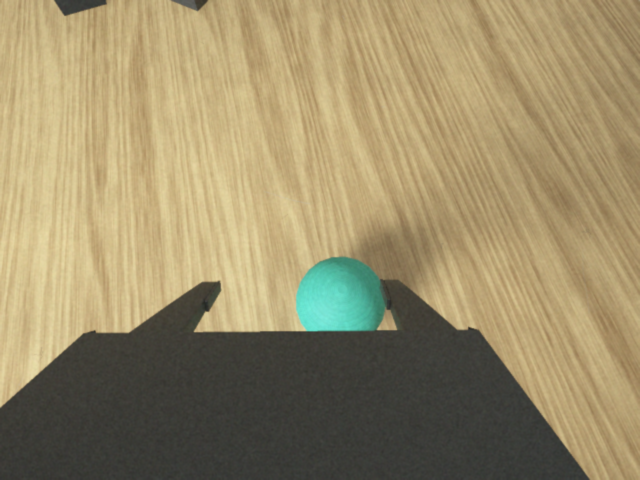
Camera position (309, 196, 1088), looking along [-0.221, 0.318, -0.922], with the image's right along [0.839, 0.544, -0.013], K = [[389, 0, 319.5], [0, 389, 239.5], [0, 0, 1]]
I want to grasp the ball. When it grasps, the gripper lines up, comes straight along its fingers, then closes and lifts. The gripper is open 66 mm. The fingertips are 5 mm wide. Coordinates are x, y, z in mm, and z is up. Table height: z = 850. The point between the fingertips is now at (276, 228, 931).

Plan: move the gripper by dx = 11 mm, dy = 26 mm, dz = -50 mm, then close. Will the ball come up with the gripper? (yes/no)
yes

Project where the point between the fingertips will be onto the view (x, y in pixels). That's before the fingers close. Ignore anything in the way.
(349, 282)

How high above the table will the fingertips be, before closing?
32 mm
